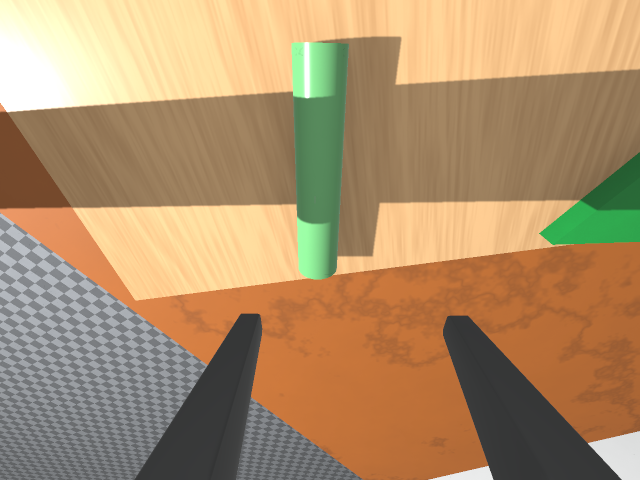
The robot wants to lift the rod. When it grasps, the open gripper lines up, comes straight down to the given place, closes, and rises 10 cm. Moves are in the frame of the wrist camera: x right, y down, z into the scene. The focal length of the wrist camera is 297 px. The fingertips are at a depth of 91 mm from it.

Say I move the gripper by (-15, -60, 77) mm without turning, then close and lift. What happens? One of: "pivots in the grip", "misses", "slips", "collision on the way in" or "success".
success

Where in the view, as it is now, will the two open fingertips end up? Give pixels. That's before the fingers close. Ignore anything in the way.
(261, 178) and (361, 179)

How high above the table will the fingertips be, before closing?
16 mm

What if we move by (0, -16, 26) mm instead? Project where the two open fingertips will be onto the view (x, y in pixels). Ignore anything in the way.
(274, 263) and (416, 265)

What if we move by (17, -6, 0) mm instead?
(316, 301) and (499, 302)
